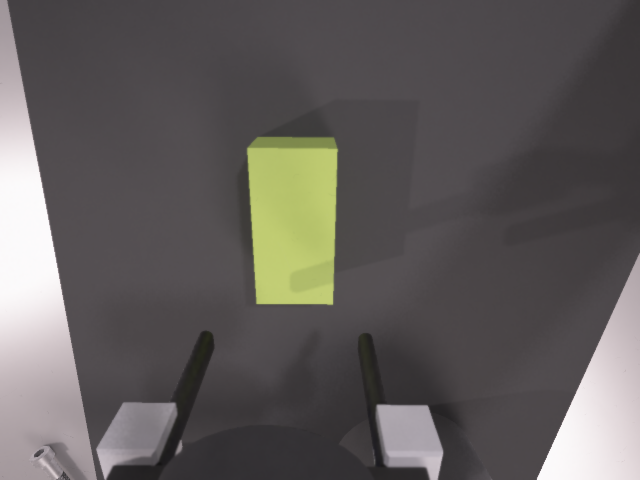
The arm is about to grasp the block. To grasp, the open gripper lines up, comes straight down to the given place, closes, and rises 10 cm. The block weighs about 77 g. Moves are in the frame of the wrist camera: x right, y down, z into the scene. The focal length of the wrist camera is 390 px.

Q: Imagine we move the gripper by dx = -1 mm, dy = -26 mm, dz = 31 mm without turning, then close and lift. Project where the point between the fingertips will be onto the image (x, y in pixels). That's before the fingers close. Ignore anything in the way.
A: (289, 273)

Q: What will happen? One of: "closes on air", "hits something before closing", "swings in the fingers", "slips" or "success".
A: success
